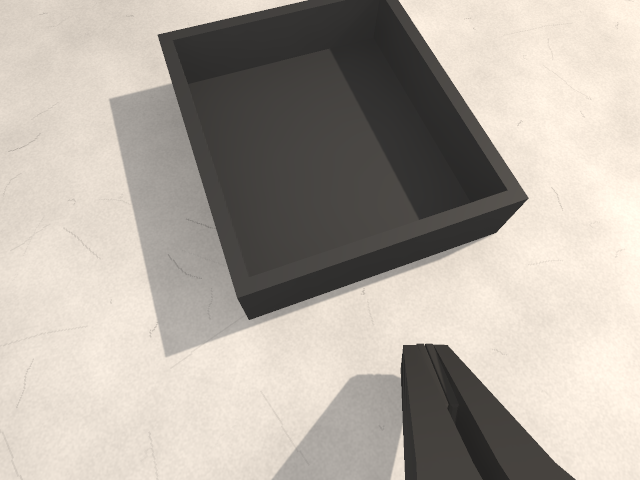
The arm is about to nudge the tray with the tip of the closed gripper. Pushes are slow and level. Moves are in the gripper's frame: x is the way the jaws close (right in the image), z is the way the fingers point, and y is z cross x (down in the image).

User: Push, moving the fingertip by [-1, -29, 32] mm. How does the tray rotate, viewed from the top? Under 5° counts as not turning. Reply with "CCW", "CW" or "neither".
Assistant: CCW
